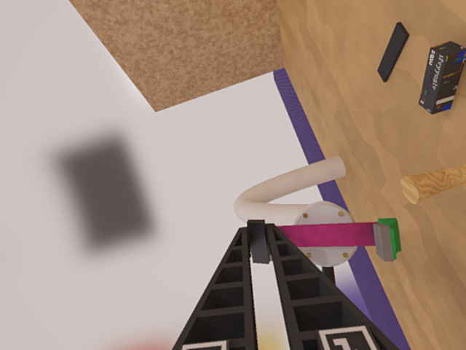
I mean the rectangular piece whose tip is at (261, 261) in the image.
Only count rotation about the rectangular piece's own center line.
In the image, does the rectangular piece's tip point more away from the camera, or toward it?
Away
